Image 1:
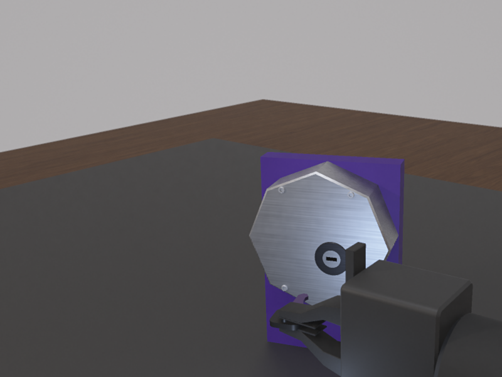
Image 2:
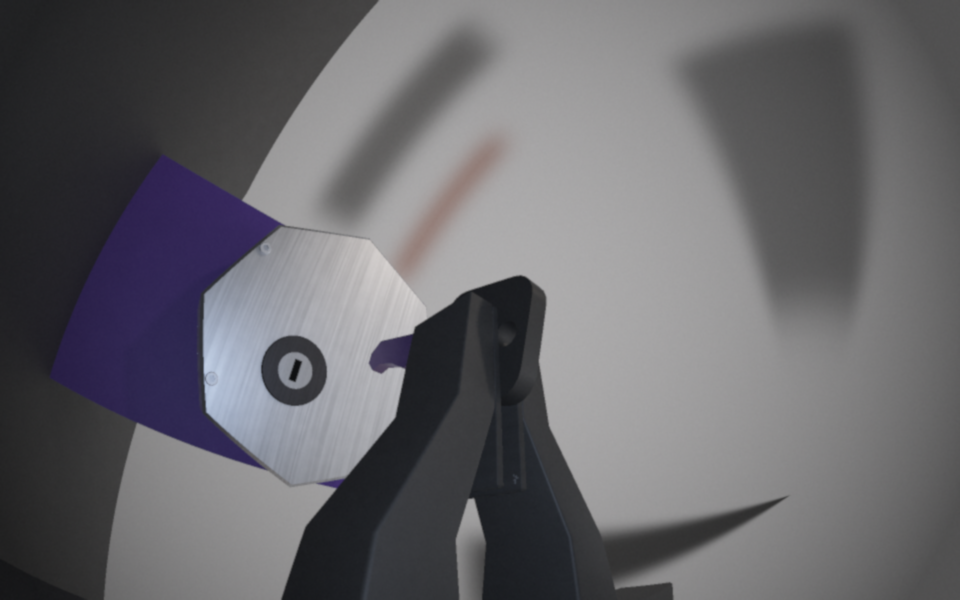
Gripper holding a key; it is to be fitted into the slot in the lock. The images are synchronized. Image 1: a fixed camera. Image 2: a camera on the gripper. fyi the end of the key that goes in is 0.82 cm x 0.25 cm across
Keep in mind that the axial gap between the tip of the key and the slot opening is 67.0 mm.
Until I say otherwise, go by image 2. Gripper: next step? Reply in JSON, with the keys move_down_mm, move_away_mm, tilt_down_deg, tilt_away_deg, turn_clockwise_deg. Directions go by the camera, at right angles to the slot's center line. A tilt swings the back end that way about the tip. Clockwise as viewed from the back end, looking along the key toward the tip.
{"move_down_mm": 0.0, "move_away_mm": 0.2, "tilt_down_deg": 0, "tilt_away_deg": 0, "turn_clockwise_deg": 0}
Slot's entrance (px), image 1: [331, 259]
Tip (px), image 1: [305, 295]
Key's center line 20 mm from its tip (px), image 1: [296, 307]
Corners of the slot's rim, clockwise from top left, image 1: [325, 256], [336, 257], [337, 261], [325, 260]
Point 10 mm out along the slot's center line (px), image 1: [327, 264]
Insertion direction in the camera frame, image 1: [0.37, -0.28, 0.89]
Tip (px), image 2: [374, 360]
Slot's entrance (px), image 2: [295, 370]
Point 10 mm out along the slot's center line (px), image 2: [302, 369]
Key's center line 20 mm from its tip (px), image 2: [423, 352]
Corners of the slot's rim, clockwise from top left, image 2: [295, 358], [302, 361], [295, 382], [288, 379]
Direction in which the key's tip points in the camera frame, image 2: [-0.68, 0.18, 0.71]
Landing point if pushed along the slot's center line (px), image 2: [295, 370]
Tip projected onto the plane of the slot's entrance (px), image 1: [331, 259]
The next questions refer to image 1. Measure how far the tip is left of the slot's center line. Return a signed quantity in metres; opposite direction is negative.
0.000
